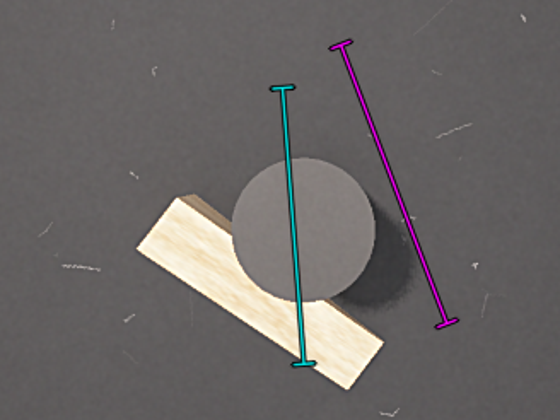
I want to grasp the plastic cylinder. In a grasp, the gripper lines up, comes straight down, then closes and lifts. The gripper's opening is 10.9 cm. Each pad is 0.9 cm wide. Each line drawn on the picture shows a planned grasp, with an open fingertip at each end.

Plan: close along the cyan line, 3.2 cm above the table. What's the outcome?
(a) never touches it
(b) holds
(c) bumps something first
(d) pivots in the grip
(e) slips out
b
